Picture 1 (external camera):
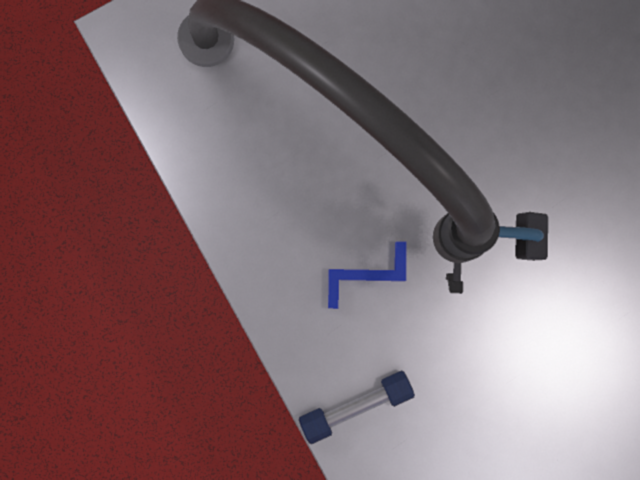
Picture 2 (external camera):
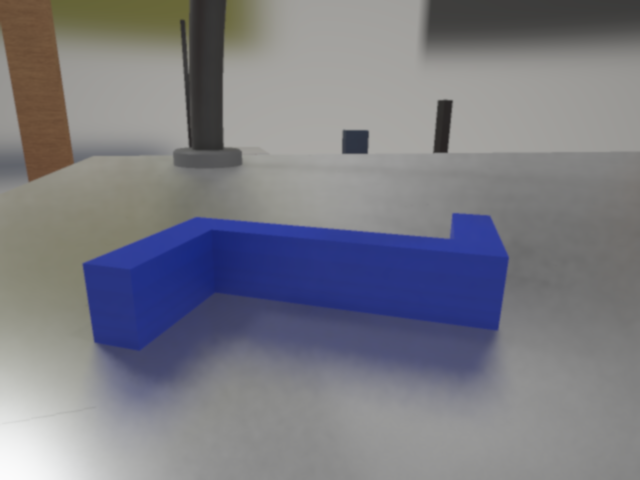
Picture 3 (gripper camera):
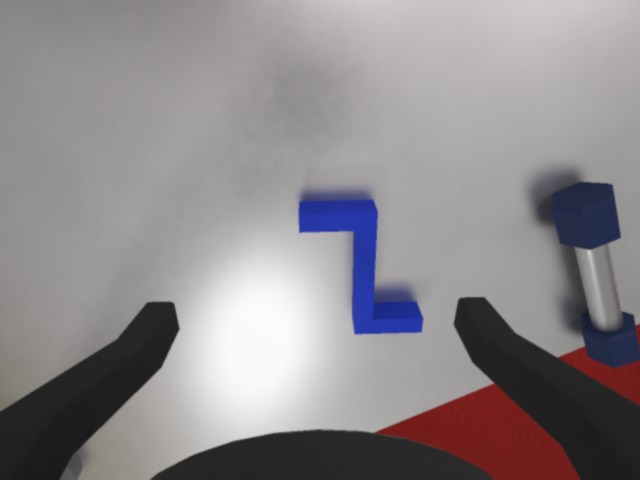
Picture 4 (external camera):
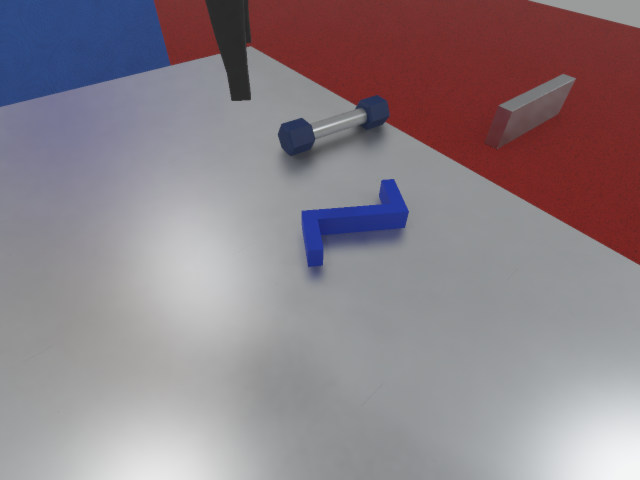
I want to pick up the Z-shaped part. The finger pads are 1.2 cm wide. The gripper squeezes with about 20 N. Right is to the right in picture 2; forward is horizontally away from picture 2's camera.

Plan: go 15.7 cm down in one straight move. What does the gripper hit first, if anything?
Nothing
